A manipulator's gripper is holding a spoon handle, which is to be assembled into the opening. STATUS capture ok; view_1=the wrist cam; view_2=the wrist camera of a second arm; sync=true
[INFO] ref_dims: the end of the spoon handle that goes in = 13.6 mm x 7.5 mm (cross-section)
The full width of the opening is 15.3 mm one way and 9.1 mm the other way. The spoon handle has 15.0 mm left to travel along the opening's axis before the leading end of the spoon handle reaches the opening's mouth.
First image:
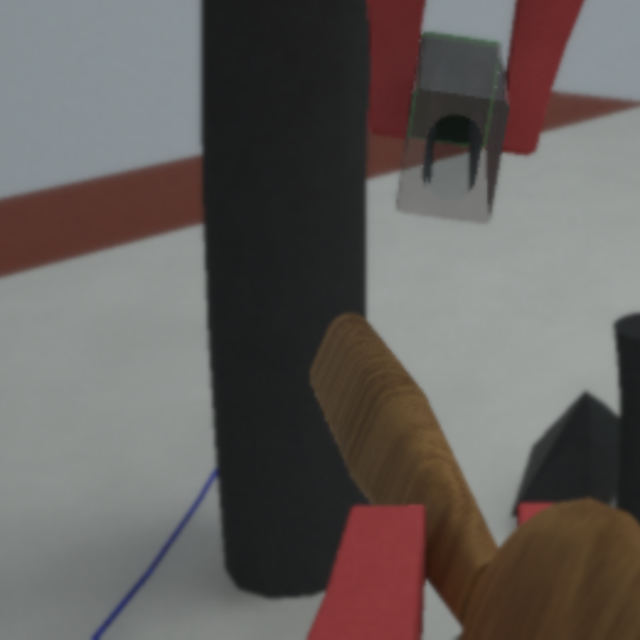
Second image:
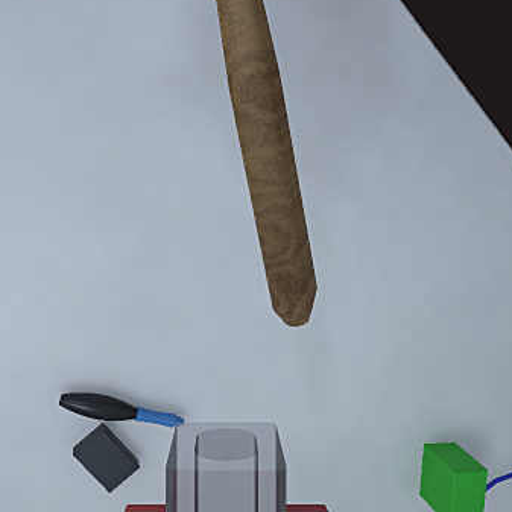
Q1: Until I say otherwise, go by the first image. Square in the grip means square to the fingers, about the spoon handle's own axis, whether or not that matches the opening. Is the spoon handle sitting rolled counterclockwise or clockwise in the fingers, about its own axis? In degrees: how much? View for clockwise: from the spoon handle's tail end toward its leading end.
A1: Clockwise, 24°

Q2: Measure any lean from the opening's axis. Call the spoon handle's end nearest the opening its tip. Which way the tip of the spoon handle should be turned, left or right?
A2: It should be turned to the right.

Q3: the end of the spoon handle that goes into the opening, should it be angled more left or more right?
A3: right

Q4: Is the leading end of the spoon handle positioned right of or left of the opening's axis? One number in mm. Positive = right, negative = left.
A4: -14.1

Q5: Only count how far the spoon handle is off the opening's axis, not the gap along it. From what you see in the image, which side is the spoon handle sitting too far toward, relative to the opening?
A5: The left

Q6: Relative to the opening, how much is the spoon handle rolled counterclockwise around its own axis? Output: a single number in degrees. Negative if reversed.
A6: -18

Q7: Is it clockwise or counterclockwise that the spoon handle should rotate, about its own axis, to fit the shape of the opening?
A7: Counterclockwise

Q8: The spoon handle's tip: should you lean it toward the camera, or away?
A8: toward

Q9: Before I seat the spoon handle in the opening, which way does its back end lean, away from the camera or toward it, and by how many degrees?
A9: Toward the camera, by 19 degrees.

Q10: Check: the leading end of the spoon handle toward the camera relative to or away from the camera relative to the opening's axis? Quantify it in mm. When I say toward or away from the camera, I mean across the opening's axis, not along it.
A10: Away, 29.3 mm
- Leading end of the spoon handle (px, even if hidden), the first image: (338, 349)
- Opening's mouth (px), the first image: (452, 157)
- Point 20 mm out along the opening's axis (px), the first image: (450, 205)
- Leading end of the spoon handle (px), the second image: (298, 316)
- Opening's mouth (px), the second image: (226, 443)
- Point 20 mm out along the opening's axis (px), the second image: (226, 308)
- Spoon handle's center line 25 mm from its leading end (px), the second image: (275, 192)
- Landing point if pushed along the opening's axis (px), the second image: (298, 394)
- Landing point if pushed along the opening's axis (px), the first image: (347, 304)

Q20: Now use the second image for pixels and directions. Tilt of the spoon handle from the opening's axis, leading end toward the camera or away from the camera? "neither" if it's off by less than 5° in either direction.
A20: Away

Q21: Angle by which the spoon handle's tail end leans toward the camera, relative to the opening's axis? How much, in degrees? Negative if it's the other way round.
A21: 20
